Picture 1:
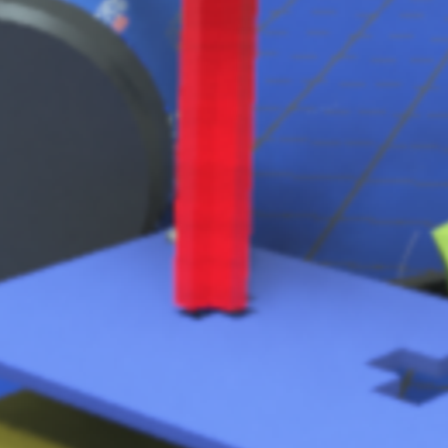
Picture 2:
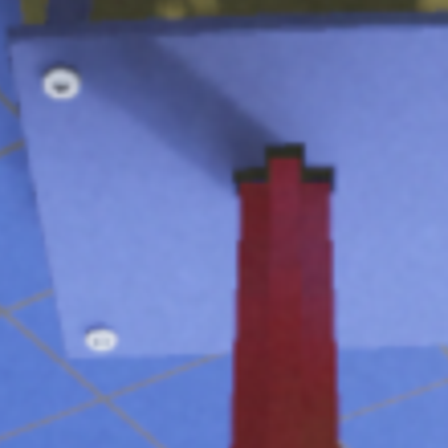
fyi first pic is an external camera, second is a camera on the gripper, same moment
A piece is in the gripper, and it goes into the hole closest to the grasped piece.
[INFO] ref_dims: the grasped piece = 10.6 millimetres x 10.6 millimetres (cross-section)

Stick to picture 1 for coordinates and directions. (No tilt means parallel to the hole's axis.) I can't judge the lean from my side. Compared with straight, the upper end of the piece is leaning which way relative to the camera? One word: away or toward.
away

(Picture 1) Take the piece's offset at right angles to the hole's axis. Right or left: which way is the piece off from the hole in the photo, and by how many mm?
Left, 1 mm

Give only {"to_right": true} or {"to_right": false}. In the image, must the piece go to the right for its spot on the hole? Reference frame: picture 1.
{"to_right": true}

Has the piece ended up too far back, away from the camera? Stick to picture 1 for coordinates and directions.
No

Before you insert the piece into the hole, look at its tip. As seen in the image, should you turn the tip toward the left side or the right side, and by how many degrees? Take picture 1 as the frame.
The right side, 3 degrees

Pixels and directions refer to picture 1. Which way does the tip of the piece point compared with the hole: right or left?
Left
